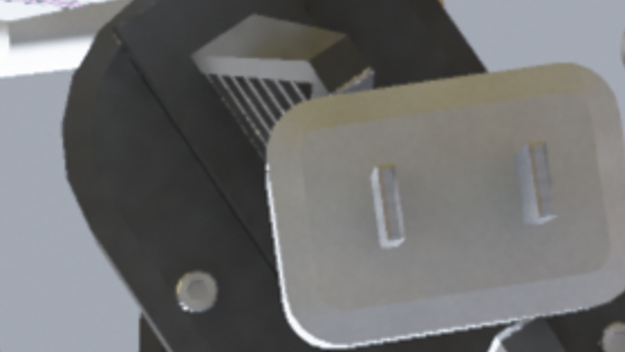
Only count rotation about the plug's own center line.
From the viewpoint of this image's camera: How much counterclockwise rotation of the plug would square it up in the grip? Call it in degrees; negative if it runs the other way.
+26

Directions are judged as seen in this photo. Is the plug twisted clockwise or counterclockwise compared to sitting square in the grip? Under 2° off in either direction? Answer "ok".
Clockwise

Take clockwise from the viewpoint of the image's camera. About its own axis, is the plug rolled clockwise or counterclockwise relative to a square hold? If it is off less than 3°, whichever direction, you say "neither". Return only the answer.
Clockwise

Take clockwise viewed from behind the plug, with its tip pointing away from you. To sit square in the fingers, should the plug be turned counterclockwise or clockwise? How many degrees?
Clockwise, 26°
